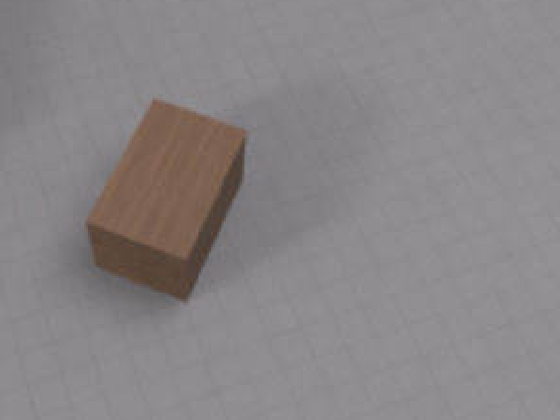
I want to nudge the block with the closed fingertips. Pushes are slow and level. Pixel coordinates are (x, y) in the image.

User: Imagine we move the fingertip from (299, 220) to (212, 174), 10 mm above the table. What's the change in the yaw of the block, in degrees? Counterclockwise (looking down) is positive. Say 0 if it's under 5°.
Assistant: 30
